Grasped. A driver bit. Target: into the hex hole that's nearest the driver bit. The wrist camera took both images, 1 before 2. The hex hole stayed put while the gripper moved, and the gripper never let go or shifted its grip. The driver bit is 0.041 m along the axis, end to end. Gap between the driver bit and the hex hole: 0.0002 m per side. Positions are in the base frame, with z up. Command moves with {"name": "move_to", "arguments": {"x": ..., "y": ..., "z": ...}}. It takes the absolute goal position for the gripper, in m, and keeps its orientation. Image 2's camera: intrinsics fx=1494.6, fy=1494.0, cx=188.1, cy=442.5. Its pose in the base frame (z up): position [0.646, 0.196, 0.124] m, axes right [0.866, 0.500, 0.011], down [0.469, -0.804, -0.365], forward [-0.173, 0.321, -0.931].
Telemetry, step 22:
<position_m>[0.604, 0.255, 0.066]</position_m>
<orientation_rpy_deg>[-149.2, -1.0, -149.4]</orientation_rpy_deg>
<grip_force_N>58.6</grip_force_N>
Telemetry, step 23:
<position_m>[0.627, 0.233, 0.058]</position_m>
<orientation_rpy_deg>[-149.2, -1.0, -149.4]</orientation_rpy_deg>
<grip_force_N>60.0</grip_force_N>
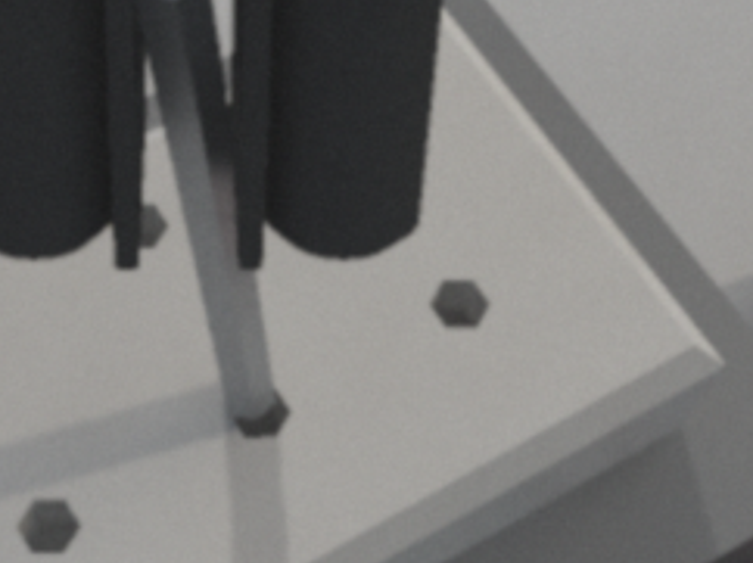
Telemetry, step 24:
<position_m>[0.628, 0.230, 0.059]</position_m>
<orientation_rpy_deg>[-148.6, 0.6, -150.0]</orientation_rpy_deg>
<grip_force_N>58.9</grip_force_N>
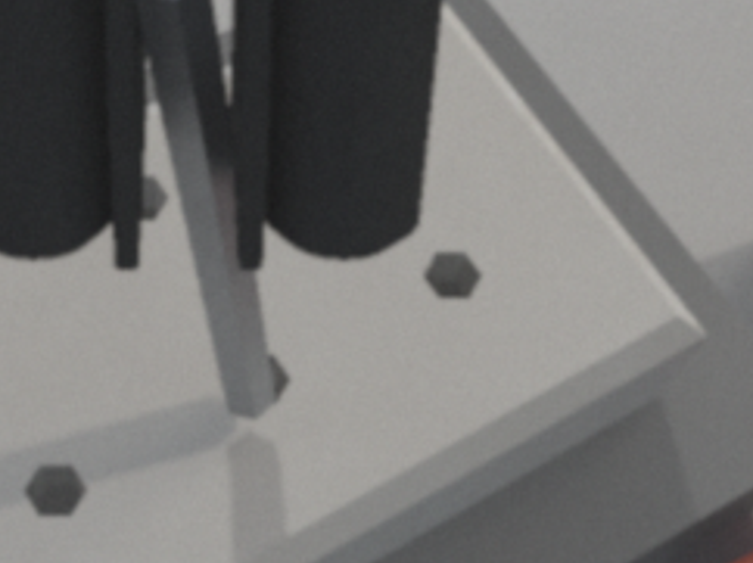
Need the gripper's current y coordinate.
0.230
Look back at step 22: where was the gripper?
[0.604, 0.255, 0.066]
